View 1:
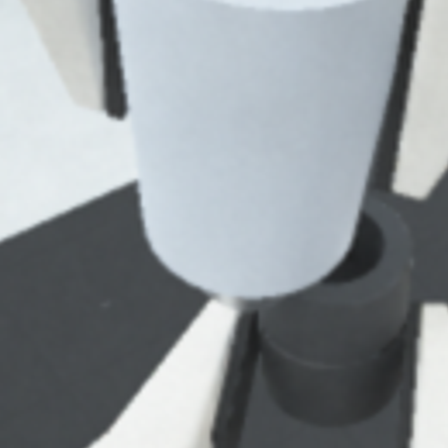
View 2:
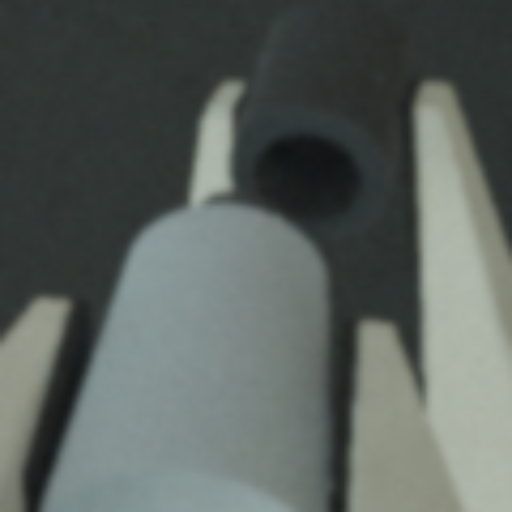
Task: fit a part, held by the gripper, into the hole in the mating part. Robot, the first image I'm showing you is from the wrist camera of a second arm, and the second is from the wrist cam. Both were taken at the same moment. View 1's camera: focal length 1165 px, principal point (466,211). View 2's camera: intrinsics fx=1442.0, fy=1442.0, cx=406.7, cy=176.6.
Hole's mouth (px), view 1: (333,243)
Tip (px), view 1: (247,274)
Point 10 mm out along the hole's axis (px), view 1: (332,179)
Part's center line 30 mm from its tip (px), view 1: (260,57)
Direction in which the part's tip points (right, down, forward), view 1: [-0.17, 0.66, 0.73]
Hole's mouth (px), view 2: (308,177)
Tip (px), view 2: (237,224)
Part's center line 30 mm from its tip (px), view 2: (202,433)
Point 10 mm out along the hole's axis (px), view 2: (292,238)
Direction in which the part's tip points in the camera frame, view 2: [0.01, -0.60, 0.80]
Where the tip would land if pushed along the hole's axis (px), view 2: (238,221)
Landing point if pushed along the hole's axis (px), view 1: (247,278)

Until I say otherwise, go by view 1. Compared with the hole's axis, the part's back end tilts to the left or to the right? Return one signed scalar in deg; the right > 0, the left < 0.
5

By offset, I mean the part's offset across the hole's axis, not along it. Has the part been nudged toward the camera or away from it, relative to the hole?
Toward it

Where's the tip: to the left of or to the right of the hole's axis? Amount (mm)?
Left, 9 mm
